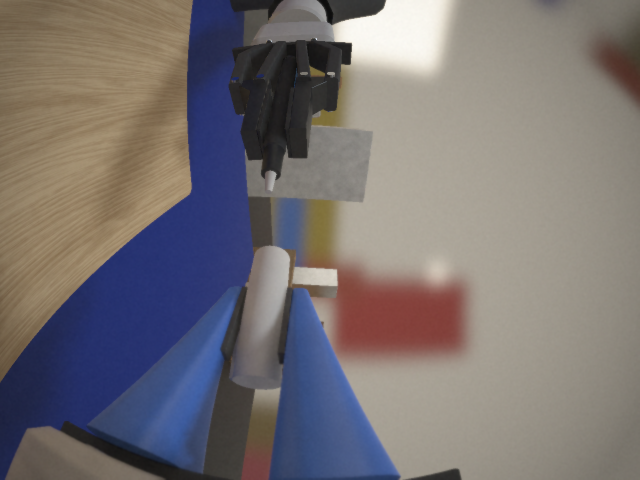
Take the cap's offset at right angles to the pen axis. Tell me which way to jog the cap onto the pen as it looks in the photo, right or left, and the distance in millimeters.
Left, 4.0 millimeters
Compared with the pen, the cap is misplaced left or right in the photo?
Right
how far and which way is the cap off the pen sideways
4.0 mm right
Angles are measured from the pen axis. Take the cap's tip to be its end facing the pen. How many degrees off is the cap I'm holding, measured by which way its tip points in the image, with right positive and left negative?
4°
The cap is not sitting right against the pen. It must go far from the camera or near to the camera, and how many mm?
Near to the camera, by 3.9 mm.
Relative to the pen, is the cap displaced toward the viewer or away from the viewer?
Away from the viewer
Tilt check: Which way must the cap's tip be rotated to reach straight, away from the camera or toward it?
The tip must be rotated 20° toward the camera.
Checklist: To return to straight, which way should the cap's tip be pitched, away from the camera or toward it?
The tip should be pitched 20° toward the camera.
